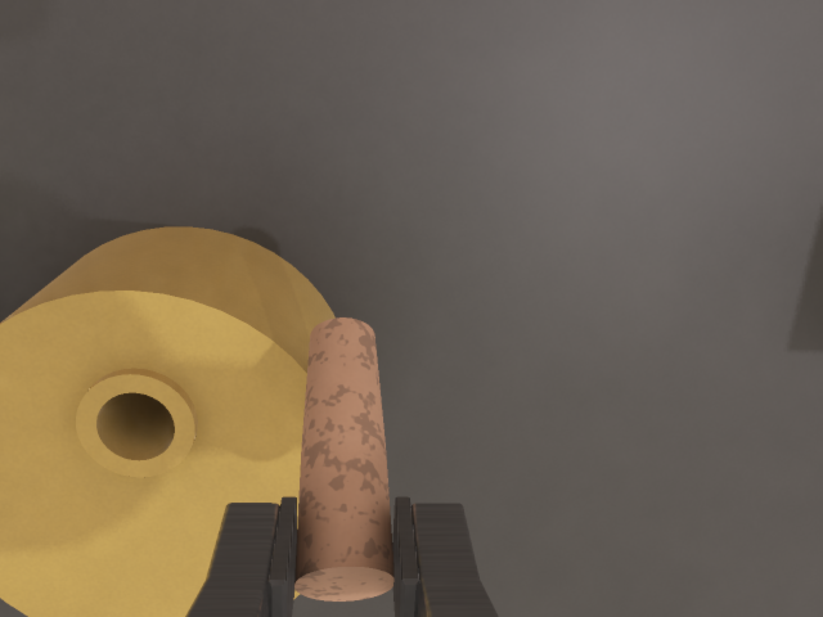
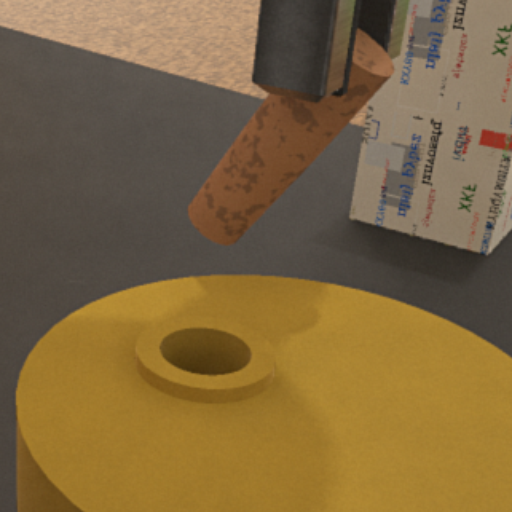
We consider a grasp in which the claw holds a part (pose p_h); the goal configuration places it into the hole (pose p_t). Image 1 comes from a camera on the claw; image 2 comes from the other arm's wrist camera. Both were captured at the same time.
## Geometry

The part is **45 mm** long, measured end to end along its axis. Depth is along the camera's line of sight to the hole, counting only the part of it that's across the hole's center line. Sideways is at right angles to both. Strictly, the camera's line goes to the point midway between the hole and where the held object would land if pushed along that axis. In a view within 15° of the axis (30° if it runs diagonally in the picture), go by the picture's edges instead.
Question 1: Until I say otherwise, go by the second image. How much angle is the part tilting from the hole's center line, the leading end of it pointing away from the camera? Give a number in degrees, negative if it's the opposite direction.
14
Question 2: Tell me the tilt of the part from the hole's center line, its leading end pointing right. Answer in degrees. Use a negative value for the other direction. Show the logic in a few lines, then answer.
Leading end at x=213, y=222
30 mm back along its center line: x=305, y=111
If it were straight, that would be at x=227, y=73
The difference has a component of 80.3 px right
At about 5.58 px/mm, that's 80.3 / 5.58 = 14.4 mm
Its rear end leans asin(14.4 / 30) = 29° that way, so its leading end points left
So: -29
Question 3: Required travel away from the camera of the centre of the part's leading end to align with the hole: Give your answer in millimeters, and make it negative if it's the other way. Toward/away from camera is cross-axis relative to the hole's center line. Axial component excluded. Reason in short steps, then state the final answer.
The second image: leading end at x=213, y=222, hole at x=205, y=350
The first image: leading end at x=342, y=337, hole at x=135, y=427
Let g be the gap along the axis, d the offset away from the second image's camera, and s the offset to the right in the second image
s ≈ -0.8 mm
In the second image it looks 25.5 mm out along the axis: 0.86 g + 0.51 d = 25.5
In the first image it looks -29.8 mm out along the axis: 0.53 g - 0.7 d + 0.47 s = -29.8
Solving: g = 3.3 mm, d = 44.5 mm
So: -44.5
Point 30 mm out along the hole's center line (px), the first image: x=82, y=520
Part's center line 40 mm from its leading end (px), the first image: x=344, y=551
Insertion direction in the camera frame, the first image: [-0.07, -0.34, 0.94]
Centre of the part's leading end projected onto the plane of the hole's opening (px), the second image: x=211, y=237
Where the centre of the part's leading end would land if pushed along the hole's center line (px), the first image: x=342, y=331
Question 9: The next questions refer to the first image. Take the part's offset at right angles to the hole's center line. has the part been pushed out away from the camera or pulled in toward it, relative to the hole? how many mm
pulled in toward the camera, 32.1 mm
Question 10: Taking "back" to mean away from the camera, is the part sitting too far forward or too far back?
too far forward
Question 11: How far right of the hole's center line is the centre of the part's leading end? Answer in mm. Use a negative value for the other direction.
30.7
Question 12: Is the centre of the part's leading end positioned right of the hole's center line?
Yes
